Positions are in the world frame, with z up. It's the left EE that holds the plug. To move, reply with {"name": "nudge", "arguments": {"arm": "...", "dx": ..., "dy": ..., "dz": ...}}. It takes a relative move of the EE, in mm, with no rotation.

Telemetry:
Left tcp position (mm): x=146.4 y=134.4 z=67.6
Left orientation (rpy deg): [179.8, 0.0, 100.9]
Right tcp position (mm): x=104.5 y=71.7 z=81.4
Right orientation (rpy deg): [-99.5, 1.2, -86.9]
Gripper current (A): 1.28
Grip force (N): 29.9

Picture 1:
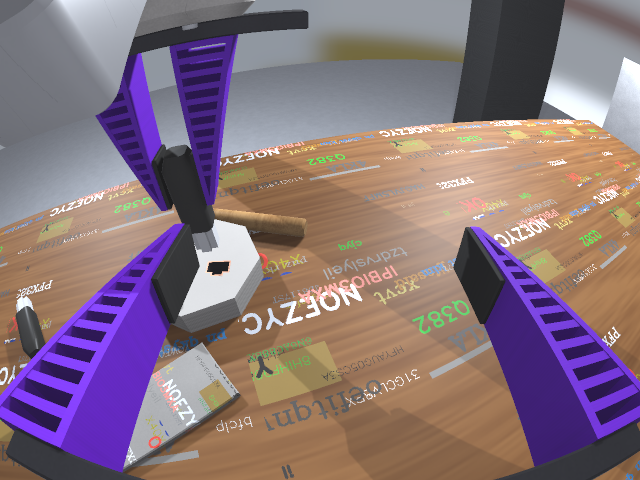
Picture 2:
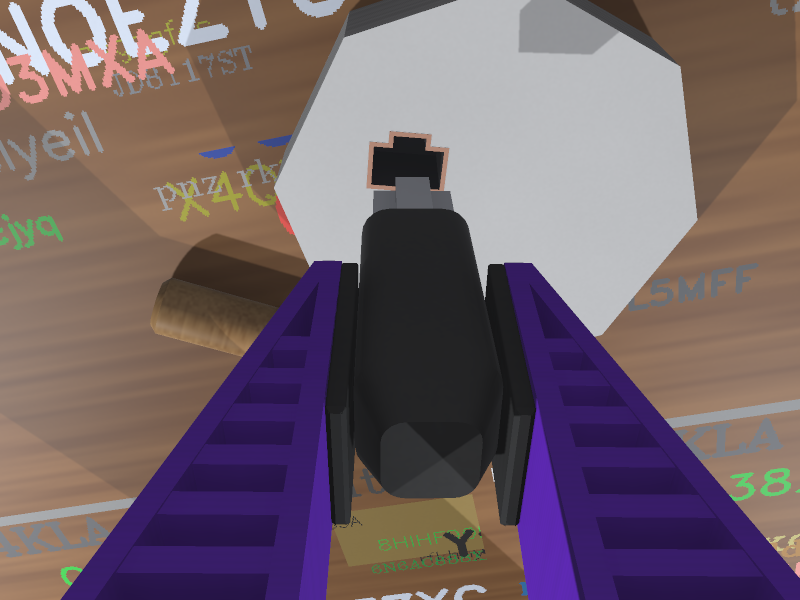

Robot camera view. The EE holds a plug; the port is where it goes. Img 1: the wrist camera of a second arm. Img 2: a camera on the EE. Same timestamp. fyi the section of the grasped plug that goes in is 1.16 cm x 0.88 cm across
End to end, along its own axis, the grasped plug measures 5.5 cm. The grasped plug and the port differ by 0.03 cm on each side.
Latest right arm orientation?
[-99.5, 1.2, -86.9]
